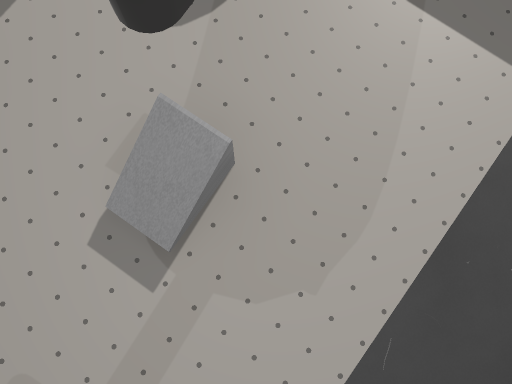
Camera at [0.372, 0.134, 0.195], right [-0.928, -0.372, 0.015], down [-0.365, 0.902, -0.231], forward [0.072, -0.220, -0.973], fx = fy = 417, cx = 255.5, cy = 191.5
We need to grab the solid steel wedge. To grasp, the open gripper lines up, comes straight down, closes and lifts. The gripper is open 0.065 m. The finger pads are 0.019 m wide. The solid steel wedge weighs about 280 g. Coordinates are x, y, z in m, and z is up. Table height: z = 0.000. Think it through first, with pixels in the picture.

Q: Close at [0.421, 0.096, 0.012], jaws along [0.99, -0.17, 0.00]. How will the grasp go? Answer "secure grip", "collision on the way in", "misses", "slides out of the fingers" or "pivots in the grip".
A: Open fingertips: [123, 135] and [242, 208]
Their height above the table: 0.012 m
Way in: clear.
The fingers overlap it by 0.016 m from their tips.
Width at the pads: 0.037 m
Once gripped, the pads press on it head-on.
Weight: about 280 g
Center of mass: [177, 166], 0.001 m horizontally from the middle of where it's gripped
The pads can hold that.
Answer: secure grip
